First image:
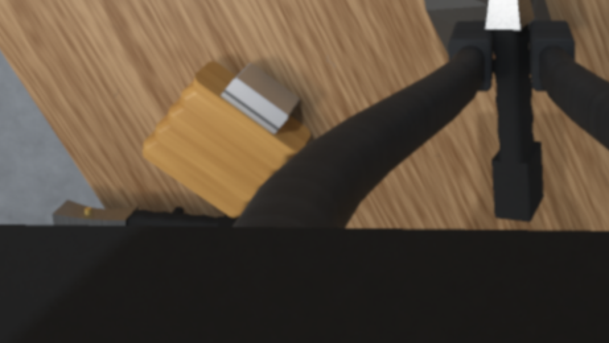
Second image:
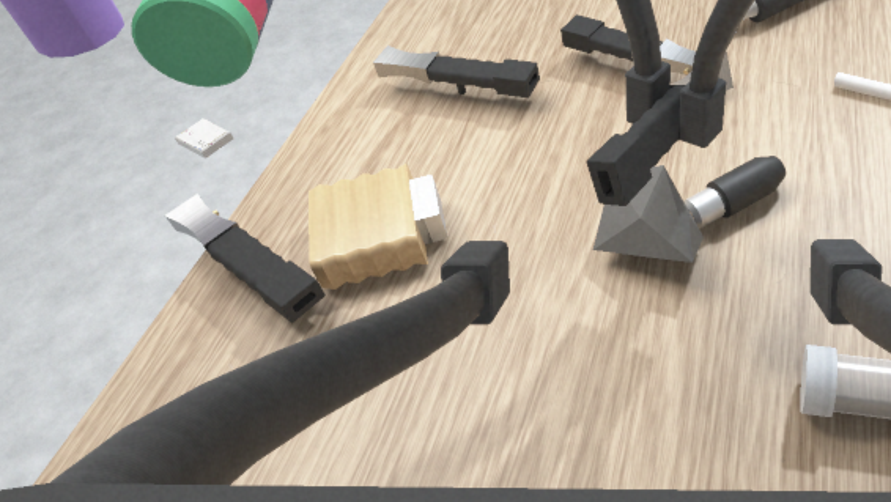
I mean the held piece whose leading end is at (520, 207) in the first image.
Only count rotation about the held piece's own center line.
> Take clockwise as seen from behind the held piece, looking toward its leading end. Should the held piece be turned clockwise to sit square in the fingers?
no
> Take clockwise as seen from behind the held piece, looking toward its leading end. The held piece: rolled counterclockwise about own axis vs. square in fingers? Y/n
no
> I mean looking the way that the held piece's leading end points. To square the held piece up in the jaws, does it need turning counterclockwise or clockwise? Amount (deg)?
counterclockwise, 16°
